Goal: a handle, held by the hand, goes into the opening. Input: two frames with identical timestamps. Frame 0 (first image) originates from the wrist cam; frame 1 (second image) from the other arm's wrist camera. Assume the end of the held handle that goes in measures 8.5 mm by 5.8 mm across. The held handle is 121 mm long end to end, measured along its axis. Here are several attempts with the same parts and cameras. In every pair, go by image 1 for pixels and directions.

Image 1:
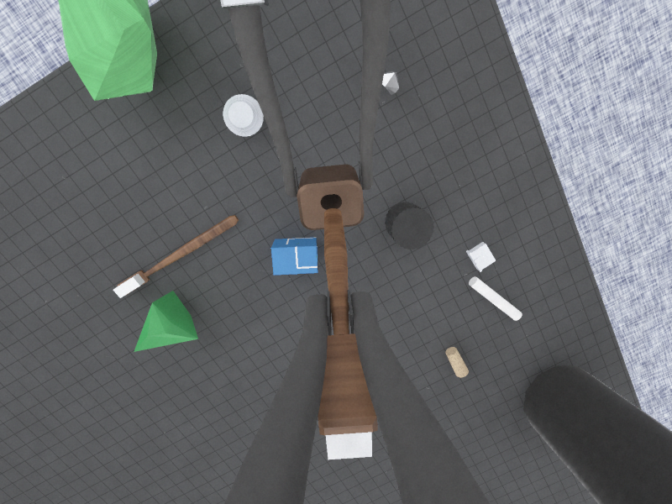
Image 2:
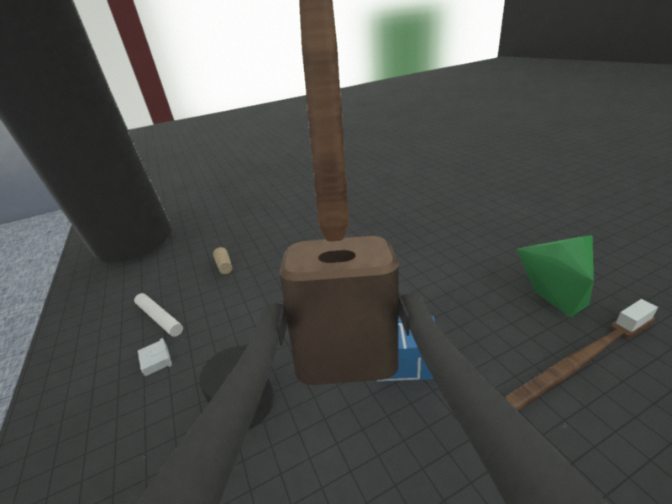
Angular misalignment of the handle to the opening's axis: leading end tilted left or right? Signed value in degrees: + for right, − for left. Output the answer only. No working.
0.0

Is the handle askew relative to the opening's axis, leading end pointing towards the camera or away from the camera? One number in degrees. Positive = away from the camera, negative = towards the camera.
0.0

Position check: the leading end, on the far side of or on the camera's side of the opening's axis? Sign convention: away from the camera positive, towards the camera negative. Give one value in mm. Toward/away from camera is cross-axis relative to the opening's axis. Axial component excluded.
3.7

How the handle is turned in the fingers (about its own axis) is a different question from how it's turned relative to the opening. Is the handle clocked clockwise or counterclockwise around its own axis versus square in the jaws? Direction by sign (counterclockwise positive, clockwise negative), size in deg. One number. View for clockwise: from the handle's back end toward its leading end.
0.0
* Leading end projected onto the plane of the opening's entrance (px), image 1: (332, 209)

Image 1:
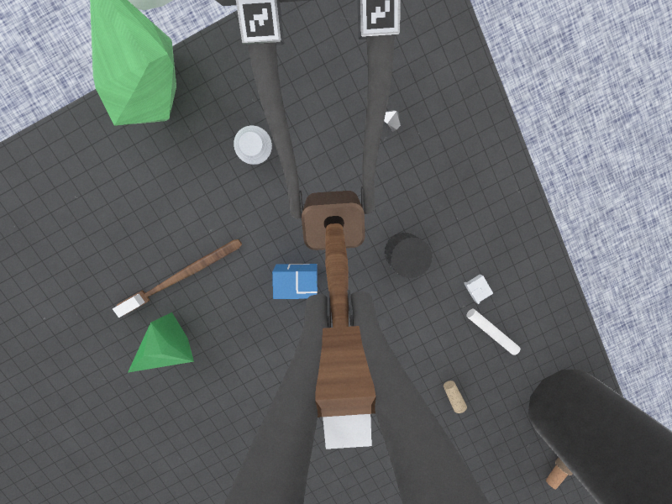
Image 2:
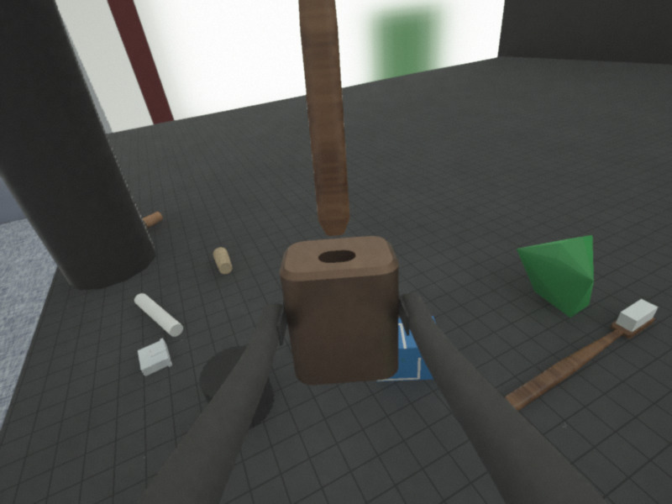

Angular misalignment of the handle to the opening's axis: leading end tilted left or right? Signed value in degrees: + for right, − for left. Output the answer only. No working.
0.0

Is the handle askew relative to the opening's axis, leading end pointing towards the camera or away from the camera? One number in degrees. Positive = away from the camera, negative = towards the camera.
0.0

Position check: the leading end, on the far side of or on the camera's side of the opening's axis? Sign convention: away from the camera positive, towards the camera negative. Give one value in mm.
0.0

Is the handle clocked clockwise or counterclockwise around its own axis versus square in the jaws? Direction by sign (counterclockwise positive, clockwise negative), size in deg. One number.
0.0
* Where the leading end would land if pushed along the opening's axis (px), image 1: (334, 223)
